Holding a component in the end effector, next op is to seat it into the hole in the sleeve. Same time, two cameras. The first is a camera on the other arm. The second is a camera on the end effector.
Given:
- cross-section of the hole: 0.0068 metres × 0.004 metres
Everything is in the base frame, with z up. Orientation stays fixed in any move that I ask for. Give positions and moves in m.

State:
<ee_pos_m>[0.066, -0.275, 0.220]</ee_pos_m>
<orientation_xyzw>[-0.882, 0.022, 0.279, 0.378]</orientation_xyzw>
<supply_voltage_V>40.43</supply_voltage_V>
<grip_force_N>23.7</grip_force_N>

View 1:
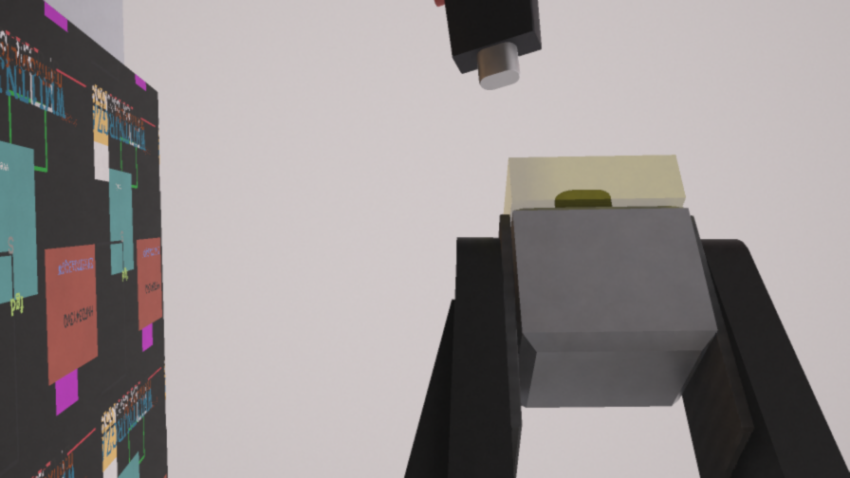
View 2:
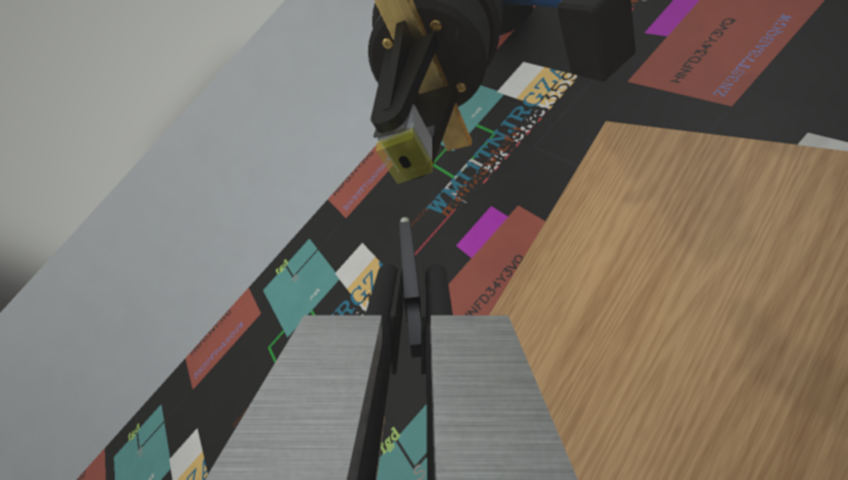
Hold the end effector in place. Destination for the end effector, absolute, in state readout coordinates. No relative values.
[0.066, -0.275, 0.220]
